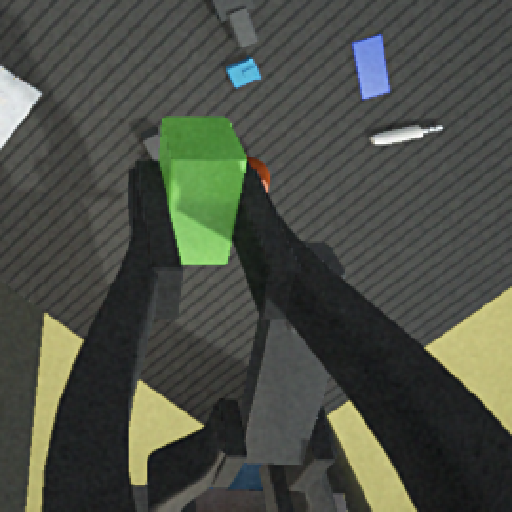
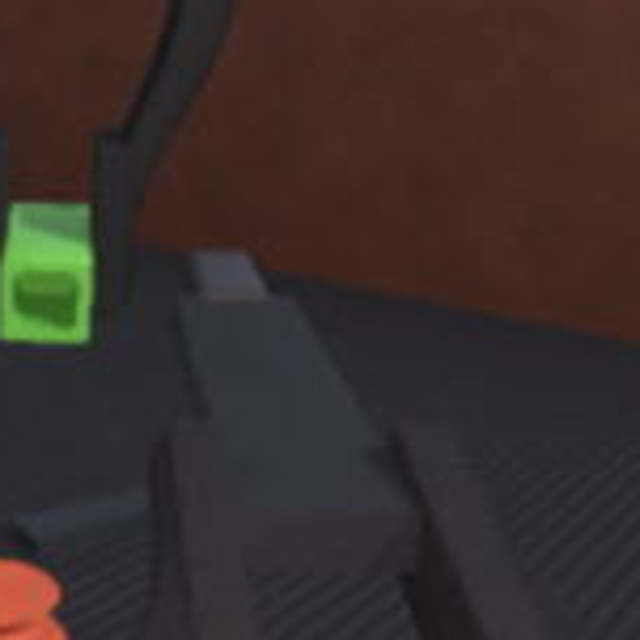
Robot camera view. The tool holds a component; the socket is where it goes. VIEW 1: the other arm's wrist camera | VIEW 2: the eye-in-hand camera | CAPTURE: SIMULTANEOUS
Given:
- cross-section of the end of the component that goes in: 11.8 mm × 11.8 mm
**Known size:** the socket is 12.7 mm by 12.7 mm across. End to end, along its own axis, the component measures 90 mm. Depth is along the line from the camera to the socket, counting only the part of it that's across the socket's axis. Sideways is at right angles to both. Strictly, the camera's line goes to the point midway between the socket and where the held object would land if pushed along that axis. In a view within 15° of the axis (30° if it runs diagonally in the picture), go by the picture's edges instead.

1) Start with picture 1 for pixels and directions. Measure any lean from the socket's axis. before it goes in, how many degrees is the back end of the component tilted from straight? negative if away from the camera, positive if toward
+2°
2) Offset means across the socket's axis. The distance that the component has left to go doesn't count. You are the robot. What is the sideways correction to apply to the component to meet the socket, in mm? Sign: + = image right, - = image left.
-32.7 mm
